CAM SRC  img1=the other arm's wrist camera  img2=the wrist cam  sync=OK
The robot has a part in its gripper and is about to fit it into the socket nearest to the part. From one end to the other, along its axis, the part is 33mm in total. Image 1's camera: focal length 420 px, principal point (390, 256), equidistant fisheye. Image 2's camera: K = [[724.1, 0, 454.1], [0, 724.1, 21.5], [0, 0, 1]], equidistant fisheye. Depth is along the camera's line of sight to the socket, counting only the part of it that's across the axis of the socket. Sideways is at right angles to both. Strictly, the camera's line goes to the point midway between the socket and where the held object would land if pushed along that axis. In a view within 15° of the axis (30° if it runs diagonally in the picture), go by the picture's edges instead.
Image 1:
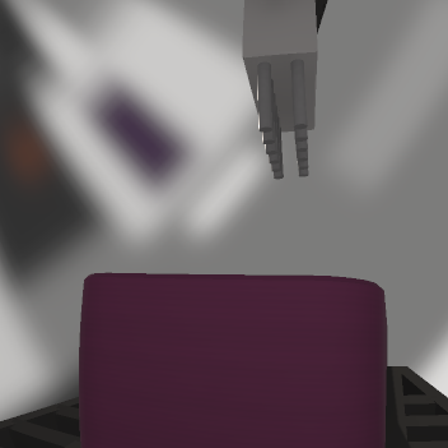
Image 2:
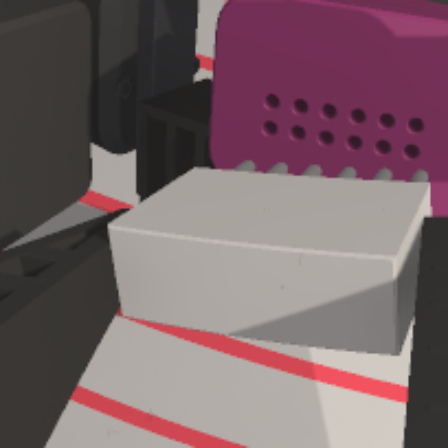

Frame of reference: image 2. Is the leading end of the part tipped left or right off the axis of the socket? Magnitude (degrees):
9° right

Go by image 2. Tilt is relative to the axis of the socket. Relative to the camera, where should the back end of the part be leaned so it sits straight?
Away from the camera

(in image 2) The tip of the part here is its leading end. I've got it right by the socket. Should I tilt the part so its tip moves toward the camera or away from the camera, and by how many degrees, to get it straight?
Tip toward the camera, 5°

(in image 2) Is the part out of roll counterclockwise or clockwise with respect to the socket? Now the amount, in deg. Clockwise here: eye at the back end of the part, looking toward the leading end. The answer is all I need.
10° counterclockwise

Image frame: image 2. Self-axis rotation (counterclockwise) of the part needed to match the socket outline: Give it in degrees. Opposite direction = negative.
-10

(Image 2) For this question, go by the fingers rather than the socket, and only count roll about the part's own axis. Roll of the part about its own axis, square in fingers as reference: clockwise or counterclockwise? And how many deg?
1° clockwise

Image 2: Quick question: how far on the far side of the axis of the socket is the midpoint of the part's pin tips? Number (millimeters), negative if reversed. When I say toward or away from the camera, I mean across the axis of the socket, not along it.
-1.6

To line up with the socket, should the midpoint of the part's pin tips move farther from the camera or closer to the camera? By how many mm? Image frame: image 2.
1.6 mm farther
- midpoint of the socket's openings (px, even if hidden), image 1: (281, 301)
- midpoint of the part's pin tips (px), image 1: (287, 156)
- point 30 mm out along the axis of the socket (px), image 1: (294, 124)
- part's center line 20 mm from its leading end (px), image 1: (283, 57)
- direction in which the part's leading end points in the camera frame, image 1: [0.11, 0.99, -0.07]
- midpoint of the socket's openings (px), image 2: (341, 127)
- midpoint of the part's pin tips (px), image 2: (333, 189)
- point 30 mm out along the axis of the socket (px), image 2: (310, 210)
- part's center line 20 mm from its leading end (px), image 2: (286, 243)
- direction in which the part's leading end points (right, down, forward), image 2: [0.12, -0.11, 0.99]
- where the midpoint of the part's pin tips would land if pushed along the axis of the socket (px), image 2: (354, 123)
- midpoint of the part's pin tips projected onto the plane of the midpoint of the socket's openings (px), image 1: (278, 302)
